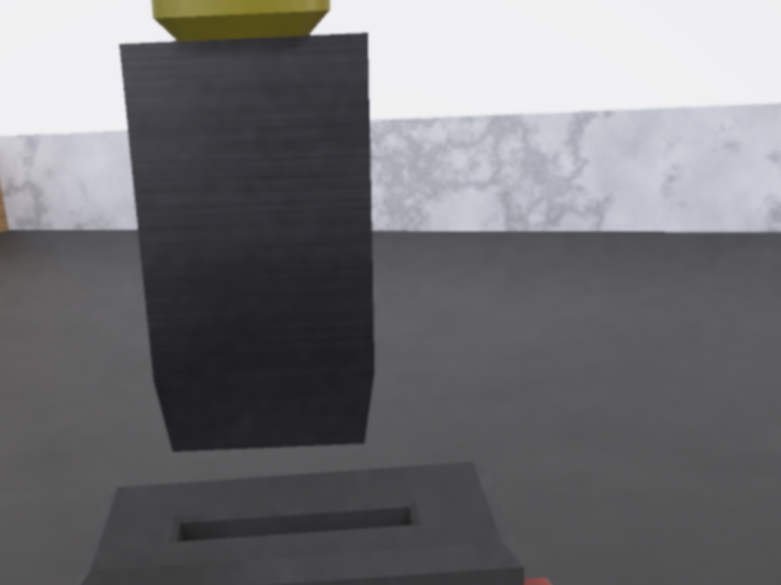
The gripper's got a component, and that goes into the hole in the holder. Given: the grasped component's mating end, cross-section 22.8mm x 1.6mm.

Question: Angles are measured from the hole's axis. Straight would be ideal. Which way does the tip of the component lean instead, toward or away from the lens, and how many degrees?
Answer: Toward the lens, 2°
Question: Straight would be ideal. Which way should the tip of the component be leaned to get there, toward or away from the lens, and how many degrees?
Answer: Away from the lens, 2°
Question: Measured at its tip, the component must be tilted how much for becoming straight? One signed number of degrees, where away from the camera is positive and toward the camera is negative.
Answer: +2°
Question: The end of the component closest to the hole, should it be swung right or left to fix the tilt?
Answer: It should be swung right.
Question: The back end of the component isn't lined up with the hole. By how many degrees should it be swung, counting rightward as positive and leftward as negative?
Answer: -2°
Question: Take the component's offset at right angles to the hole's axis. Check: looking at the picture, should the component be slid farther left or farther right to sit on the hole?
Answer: Farther right
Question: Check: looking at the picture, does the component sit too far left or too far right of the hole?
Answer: Too far left
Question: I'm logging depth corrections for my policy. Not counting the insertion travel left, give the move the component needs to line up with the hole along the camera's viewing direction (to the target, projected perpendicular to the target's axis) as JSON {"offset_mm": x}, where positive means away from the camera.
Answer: {"offset_mm": 2.4}
